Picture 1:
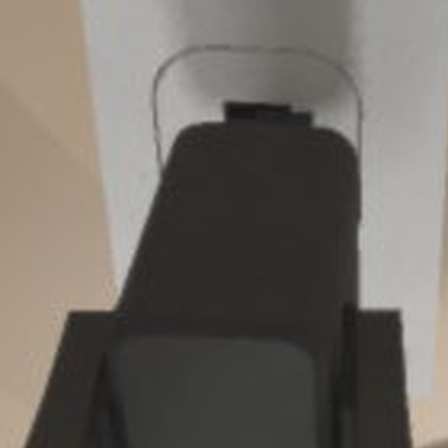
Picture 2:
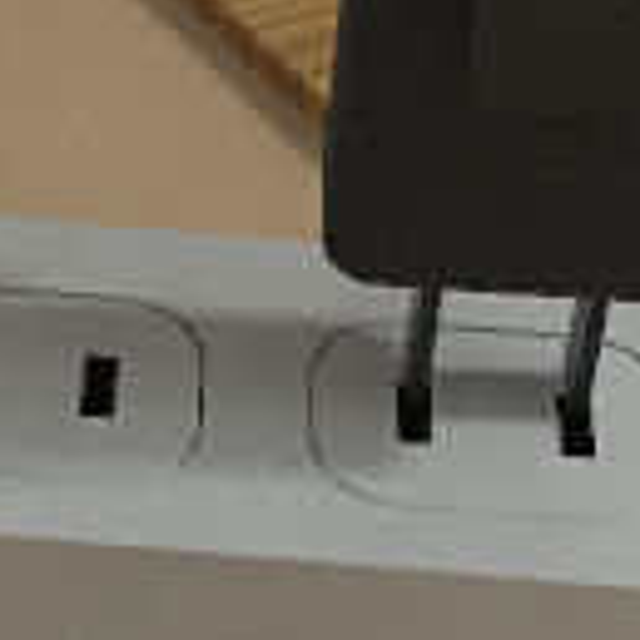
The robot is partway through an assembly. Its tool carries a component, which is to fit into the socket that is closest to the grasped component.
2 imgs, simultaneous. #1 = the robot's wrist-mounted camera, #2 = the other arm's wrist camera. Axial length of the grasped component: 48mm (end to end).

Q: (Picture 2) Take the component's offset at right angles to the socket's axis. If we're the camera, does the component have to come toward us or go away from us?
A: toward us

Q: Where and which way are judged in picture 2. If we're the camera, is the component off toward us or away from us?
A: away from us

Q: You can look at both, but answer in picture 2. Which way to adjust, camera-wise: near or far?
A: Near.
